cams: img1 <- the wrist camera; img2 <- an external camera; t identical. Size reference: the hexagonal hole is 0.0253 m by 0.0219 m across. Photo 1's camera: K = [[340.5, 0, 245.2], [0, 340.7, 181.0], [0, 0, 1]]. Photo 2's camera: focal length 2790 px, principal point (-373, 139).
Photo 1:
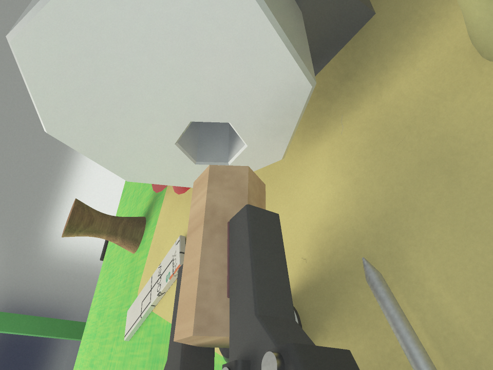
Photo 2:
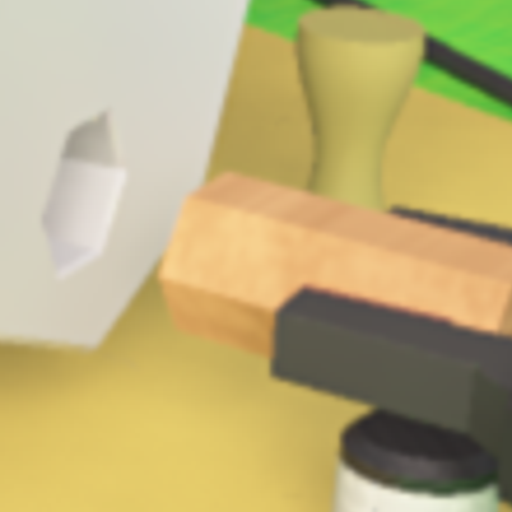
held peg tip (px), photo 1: (229, 183)
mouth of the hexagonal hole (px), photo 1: (211, 145)
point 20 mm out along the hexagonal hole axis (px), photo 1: (208, 189)
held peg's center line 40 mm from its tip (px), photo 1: (222, 305)
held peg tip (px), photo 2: (202, 250)
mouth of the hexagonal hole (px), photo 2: (85, 194)
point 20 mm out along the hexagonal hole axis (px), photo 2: (208, 223)
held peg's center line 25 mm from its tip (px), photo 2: (357, 295)
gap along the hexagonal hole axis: 17.6 mm
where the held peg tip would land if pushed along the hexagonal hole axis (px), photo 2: (94, 224)
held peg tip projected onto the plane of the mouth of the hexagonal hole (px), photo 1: (230, 144)
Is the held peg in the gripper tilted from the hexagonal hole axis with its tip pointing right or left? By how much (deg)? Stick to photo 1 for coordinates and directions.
right, 2°
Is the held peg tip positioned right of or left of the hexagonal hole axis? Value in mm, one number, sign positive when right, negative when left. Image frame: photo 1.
7.1
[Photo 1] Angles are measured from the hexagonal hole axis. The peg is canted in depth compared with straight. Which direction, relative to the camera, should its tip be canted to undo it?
Away from the camera
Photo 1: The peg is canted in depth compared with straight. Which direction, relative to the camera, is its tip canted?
Toward the camera
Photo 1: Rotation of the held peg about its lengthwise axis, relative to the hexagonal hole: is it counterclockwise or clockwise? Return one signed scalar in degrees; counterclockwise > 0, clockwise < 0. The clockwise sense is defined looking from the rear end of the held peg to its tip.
2
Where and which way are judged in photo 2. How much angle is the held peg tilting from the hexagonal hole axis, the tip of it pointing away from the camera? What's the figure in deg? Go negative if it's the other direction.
4
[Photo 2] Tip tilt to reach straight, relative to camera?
4° toward the camera.
